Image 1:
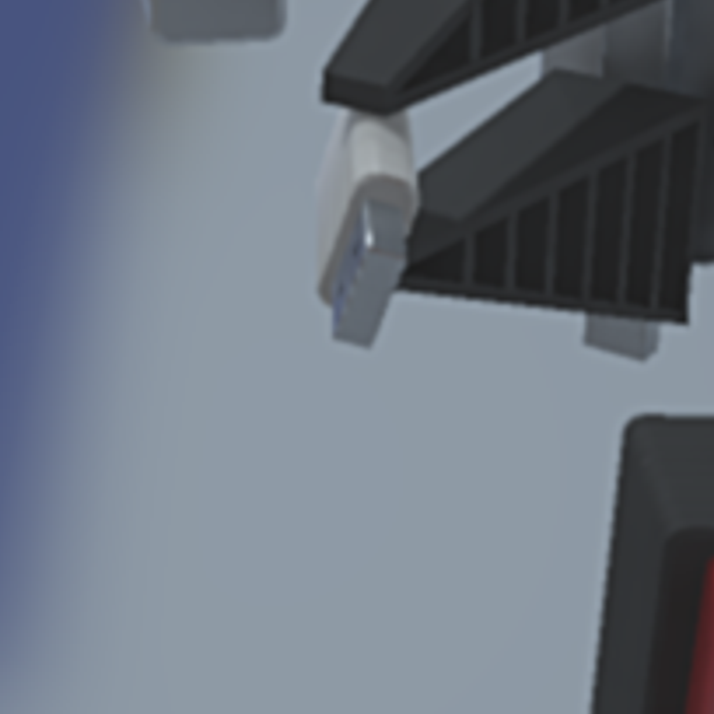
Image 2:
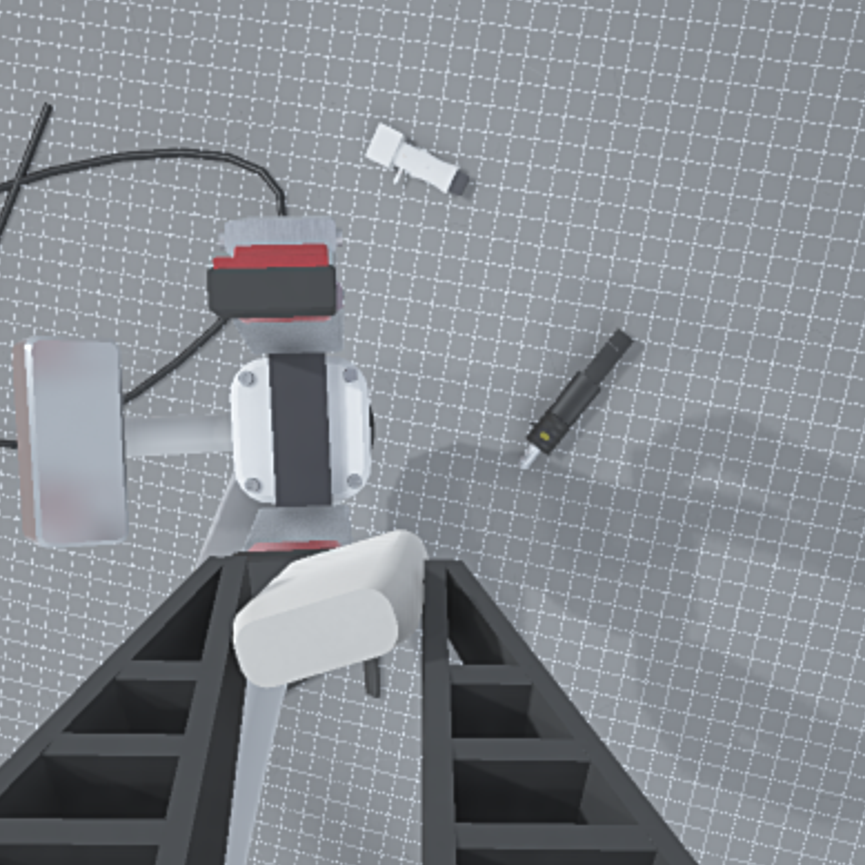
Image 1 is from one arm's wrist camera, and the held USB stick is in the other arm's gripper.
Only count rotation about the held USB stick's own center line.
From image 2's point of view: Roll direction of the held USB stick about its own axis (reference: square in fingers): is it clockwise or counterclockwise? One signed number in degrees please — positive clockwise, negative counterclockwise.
-18

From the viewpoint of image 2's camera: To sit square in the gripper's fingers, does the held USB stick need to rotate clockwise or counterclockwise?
clockwise

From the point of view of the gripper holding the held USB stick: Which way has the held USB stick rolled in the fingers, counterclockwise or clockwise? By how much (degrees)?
18° counterclockwise
